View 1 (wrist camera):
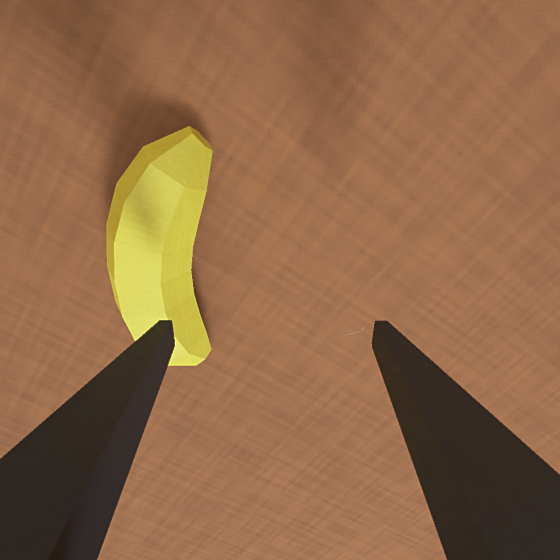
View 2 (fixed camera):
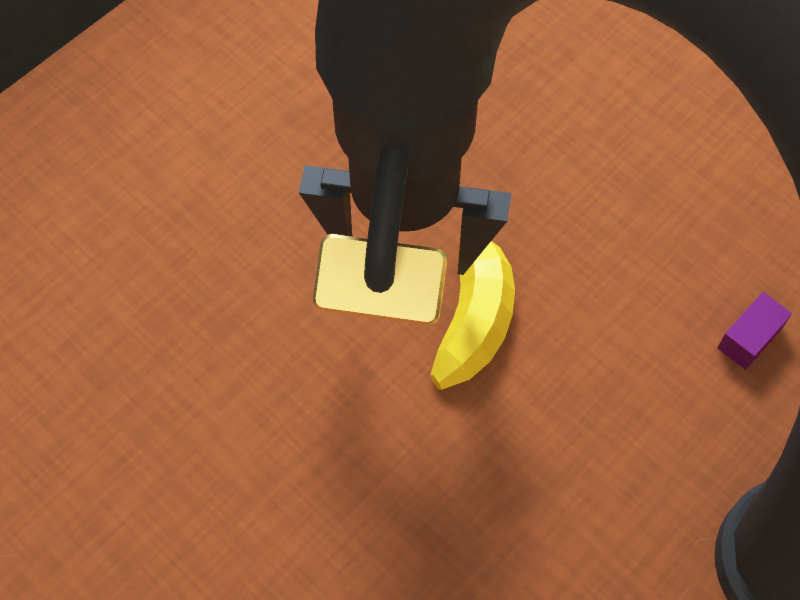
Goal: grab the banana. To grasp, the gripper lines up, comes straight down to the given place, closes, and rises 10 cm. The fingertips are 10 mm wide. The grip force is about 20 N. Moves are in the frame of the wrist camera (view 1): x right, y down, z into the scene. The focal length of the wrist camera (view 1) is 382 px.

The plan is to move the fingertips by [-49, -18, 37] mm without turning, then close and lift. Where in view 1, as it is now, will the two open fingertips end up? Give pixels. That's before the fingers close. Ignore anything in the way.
[77, 276] and [230, 277]

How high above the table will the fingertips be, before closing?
12 mm

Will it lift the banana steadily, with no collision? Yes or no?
Yes

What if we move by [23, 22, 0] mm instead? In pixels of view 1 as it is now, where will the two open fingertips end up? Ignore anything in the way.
[247, 401] and [446, 401]

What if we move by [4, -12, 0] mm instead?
[187, 294] and [386, 295]

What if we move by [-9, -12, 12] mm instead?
[156, 293] and [338, 293]

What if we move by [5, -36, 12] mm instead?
[198, 221] and [379, 223]

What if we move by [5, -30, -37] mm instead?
[149, 215] and [439, 217]
